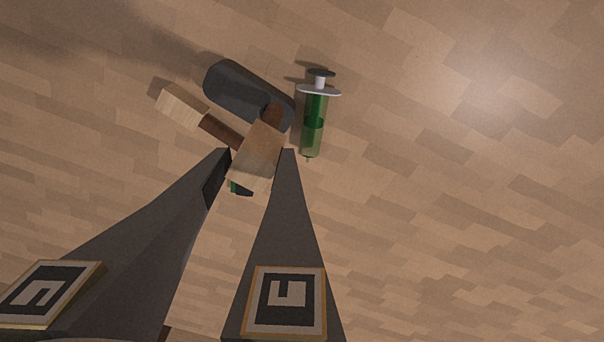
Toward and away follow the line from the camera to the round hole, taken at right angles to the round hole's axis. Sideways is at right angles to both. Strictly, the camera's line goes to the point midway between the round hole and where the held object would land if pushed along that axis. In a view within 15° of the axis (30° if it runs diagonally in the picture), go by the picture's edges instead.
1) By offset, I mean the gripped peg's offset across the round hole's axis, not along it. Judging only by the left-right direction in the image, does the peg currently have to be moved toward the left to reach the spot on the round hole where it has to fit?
Yes
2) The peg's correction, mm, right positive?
-3.8 mm
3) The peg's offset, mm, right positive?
3.8 mm
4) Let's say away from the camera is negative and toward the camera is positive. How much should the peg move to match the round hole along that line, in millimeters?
-12.4 mm
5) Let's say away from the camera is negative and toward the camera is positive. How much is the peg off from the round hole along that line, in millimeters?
+12.4 mm
